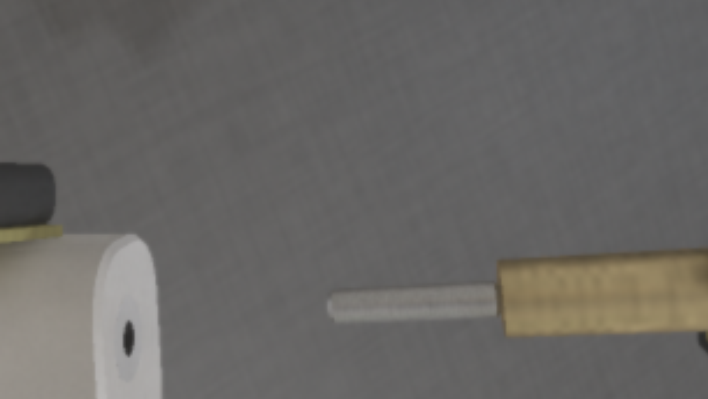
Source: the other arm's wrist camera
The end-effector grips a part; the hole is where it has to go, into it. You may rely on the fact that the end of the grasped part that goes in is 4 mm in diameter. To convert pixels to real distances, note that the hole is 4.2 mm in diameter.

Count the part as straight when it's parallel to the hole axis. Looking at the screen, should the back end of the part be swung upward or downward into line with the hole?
downward

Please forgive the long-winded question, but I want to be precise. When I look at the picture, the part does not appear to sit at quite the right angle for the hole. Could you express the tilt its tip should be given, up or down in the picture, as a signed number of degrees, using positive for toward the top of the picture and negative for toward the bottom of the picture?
+4.4°

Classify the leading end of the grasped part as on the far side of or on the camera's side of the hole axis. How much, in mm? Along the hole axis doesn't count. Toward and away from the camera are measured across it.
Far side, 5 mm

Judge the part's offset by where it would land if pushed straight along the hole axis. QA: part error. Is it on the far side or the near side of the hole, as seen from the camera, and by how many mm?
Far side, 5 mm

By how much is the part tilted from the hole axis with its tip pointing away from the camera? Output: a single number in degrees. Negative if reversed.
-1.9
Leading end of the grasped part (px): (328, 306)
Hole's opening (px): (128, 338)
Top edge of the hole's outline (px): (128, 320)
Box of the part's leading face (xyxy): [326, 294, 330, 318]
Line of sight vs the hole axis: 71.6°
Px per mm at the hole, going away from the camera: 2.7

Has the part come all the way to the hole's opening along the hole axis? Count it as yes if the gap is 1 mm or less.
No
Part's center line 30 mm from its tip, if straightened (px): (630, 314)
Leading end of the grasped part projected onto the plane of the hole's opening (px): (141, 301)
